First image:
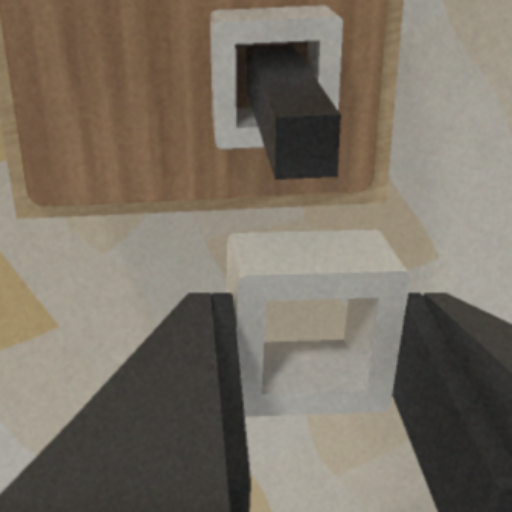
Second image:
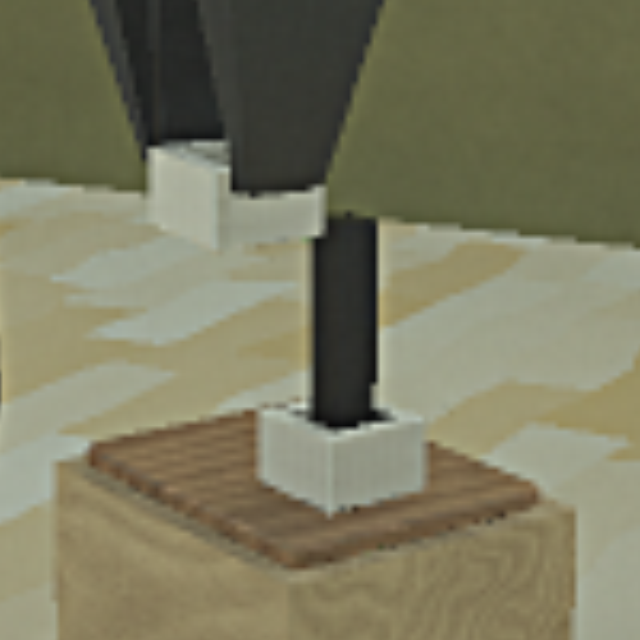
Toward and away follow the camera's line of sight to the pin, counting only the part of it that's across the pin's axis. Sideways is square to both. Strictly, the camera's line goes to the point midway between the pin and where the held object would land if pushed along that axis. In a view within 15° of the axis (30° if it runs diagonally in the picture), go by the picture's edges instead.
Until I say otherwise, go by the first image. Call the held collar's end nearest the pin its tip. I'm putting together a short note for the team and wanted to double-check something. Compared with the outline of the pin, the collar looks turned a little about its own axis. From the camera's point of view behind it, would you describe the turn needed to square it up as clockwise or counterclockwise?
Counterclockwise

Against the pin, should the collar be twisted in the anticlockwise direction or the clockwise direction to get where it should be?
anticlockwise

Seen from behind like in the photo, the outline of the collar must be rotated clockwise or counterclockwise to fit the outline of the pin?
counterclockwise

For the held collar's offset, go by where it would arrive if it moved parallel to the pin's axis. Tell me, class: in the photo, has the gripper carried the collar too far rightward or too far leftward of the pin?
It has carried it too far leftward.

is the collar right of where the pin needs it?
no

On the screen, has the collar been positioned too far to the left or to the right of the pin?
It has been positioned too far to the left.

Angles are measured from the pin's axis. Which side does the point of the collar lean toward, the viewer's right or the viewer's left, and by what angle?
The viewer's left, 2°

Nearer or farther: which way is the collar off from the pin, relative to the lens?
Farther

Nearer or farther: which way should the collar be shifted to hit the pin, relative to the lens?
Nearer
